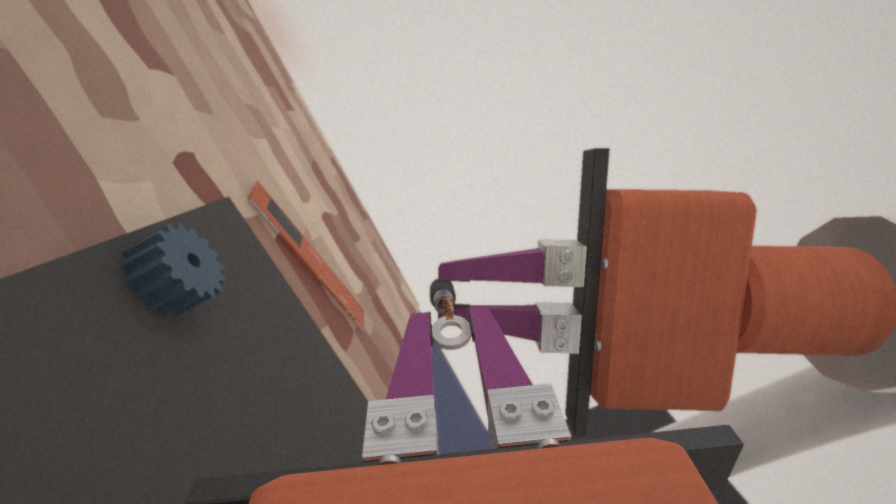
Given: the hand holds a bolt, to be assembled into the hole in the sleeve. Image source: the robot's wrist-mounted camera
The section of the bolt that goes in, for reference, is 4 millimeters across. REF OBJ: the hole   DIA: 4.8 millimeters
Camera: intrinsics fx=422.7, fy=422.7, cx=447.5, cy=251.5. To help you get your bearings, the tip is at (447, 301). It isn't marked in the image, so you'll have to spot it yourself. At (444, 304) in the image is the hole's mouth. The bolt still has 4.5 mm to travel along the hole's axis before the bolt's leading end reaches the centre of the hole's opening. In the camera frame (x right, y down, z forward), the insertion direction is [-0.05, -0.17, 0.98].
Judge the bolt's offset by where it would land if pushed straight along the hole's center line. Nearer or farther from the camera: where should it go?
farther

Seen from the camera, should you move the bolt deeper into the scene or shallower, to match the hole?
Deeper

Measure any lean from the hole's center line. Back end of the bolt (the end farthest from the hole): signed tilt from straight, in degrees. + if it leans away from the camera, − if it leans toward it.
27°

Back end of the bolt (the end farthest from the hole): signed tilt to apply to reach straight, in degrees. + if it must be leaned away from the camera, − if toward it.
-27°
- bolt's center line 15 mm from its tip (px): (451, 330)
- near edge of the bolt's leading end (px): (446, 297)
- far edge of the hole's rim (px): (444, 310)
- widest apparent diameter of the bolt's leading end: 10 px
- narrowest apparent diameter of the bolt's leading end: 7 px
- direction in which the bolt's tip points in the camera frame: [-0.08, -0.61, 0.79]
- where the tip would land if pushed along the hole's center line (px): (447, 298)
